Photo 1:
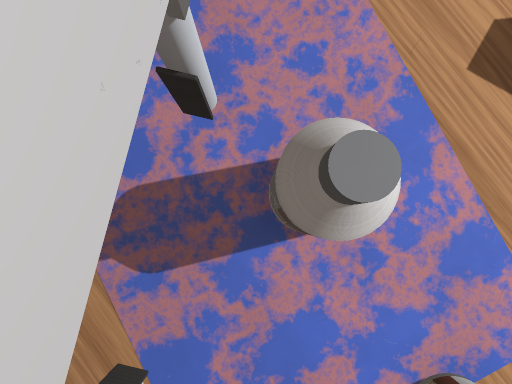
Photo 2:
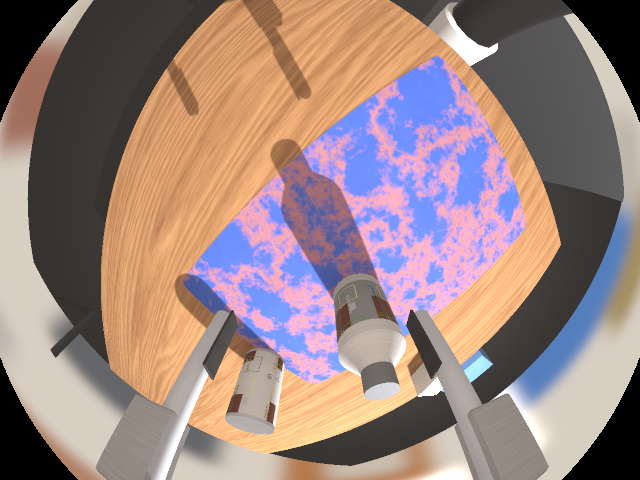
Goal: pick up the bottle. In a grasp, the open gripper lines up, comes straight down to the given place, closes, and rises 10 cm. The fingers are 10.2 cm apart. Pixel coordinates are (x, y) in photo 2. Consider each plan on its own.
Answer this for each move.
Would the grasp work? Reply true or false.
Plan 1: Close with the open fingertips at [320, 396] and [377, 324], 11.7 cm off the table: false
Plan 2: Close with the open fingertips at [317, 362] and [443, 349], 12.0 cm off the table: false
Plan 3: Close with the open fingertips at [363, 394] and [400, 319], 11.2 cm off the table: true
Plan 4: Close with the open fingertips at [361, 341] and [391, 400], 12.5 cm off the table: true
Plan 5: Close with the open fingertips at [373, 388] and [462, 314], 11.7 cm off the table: false
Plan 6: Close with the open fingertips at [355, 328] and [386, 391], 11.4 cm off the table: true
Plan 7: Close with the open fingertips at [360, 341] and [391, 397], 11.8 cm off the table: true
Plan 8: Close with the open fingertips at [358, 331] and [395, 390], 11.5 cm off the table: true
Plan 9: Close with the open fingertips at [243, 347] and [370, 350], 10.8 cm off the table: false
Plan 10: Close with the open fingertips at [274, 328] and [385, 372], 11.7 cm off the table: false
